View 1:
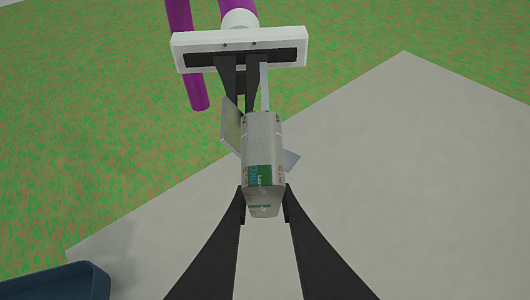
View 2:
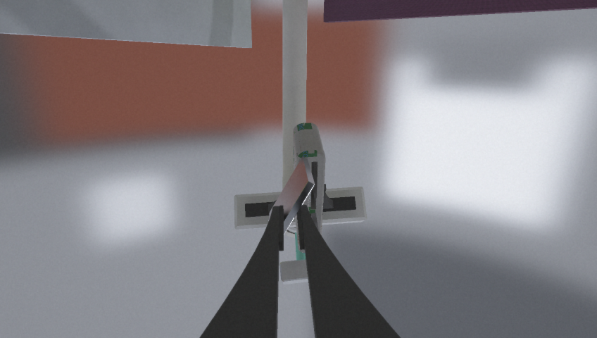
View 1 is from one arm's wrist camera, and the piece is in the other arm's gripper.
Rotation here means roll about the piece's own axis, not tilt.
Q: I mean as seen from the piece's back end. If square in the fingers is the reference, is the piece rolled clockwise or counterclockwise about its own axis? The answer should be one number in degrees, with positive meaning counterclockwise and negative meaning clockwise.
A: -32
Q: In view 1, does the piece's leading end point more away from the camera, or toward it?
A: Toward
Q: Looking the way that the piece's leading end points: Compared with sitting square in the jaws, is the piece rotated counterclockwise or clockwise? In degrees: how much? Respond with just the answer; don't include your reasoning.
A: Clockwise, 32 degrees
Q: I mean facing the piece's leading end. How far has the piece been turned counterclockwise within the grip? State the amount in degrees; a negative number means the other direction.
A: 32
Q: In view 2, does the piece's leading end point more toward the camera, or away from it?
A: Away
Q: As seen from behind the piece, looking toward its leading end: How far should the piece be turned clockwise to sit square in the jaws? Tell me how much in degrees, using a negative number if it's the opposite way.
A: -32
